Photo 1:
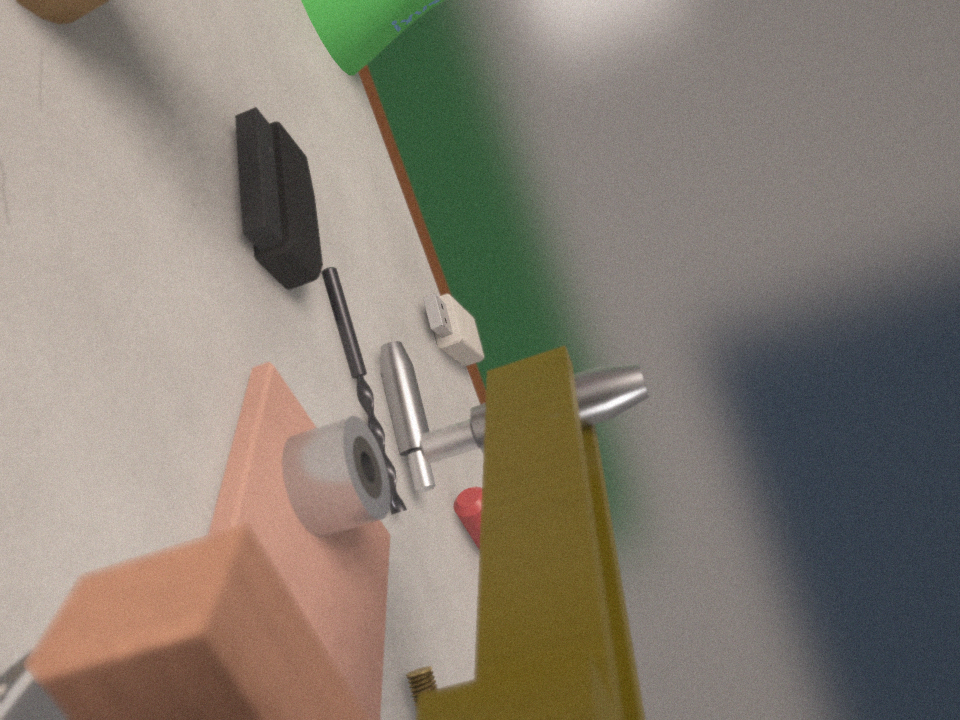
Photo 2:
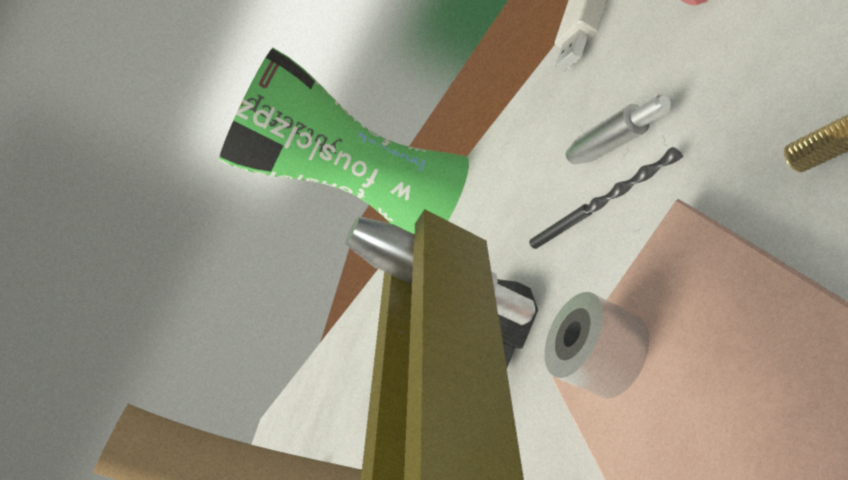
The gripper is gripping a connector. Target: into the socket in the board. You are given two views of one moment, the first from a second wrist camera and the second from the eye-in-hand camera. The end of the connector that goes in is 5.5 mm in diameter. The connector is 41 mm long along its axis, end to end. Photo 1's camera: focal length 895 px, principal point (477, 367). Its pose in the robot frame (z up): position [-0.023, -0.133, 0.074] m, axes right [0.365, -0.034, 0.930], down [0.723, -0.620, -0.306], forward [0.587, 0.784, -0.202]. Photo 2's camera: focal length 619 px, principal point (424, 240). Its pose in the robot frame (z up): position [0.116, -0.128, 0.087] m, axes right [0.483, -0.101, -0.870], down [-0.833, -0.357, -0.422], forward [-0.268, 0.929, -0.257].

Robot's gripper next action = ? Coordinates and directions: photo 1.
It's lined up and straight, so push it straight in.
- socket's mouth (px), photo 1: (367, 467)
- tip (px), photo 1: (423, 449)
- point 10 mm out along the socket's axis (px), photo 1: (417, 451)
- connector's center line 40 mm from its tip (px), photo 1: (637, 382)
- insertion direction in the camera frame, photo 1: [-0.93, 0.31, 0.20]
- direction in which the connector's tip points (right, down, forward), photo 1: [-0.93, 0.31, 0.20]
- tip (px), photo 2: (529, 313)
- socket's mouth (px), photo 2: (572, 333)
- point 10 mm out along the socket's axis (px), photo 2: (533, 315)
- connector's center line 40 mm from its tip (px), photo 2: (357, 233)
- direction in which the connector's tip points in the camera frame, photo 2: [0.87, 0.42, 0.26]
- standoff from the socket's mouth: 11.0 mm
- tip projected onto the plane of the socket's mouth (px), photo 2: (572, 334)
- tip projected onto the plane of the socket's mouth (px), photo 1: (367, 467)
